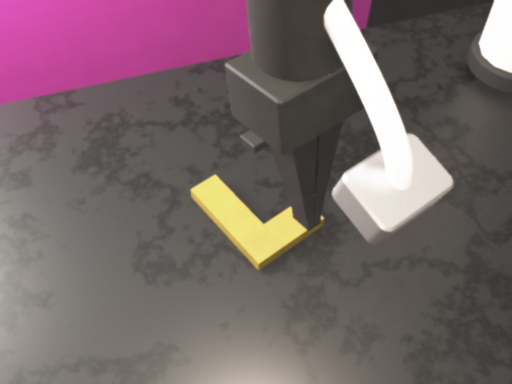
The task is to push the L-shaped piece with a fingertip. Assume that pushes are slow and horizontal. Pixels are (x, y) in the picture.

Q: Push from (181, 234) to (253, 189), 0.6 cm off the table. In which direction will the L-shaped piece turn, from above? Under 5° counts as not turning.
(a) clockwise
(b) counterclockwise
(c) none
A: a
